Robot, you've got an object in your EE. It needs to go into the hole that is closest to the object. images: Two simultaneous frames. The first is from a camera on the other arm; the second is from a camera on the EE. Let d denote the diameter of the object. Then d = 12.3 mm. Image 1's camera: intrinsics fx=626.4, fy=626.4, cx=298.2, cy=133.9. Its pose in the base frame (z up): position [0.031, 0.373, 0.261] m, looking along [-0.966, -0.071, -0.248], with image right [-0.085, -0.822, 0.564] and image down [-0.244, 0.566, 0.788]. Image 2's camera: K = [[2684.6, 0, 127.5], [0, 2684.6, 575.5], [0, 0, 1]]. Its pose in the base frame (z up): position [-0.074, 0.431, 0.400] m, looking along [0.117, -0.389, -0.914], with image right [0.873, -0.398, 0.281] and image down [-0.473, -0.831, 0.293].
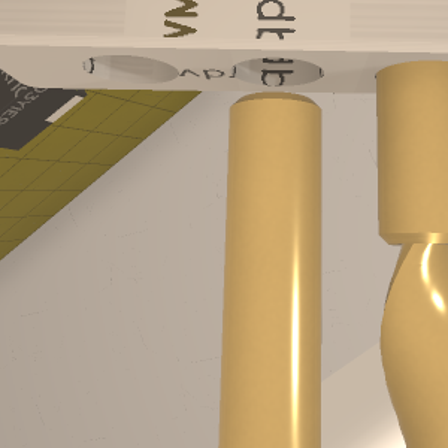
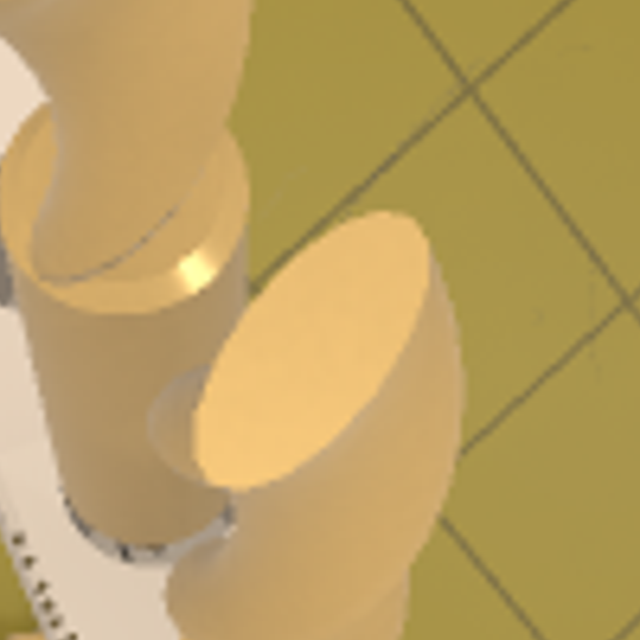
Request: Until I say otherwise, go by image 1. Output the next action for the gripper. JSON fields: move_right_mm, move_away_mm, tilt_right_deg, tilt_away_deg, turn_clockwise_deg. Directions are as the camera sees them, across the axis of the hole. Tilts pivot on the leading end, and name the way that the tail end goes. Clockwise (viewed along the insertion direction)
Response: {"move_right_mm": 0.1, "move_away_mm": -0.1, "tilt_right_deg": 0, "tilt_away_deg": 0, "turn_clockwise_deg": 0}
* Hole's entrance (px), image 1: (277,72)
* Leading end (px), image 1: (275,101)
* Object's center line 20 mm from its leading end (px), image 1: (273,253)
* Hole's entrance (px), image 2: (153,477)
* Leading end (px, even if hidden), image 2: (150,461)
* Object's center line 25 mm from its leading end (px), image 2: (138,347)
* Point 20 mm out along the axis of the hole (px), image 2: (145,392)
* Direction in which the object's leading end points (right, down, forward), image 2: [0.04, 0.22, 0.97]
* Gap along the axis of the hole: 4 mm
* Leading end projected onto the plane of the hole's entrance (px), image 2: (151,476)
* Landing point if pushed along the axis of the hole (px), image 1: (276,73)

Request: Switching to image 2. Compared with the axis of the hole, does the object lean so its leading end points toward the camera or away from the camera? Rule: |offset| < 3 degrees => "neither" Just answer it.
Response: neither
